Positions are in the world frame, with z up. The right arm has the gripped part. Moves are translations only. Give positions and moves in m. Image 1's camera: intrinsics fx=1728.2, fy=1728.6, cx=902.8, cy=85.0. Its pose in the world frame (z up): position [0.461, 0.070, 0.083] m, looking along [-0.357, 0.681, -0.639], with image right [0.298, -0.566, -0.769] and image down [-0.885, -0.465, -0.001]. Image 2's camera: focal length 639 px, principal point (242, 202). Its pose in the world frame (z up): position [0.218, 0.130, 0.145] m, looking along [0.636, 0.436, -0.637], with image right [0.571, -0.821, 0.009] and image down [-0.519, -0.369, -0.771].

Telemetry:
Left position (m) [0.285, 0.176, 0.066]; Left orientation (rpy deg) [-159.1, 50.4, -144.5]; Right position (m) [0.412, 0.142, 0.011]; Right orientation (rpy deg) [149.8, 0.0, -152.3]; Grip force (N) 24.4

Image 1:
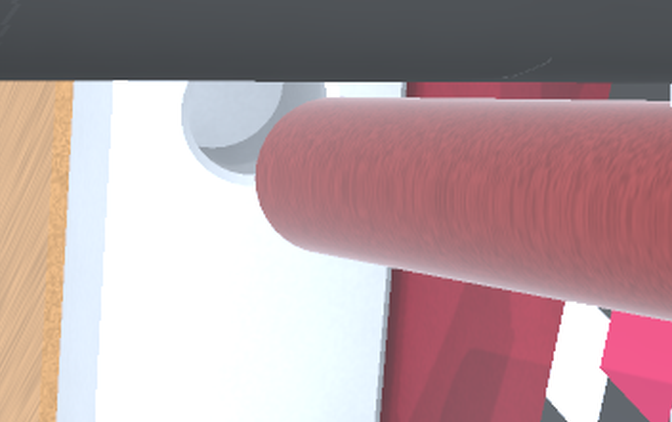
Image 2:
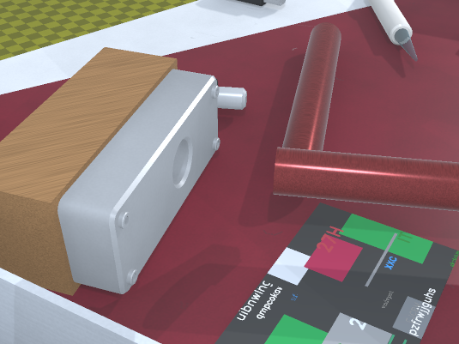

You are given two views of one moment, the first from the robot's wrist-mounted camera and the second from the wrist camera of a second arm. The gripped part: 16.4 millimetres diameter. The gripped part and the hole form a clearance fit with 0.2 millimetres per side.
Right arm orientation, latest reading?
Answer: [149.8, 0.0, -152.3]
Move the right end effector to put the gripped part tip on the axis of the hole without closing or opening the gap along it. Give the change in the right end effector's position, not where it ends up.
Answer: [0.000, 0.000, -0.005]
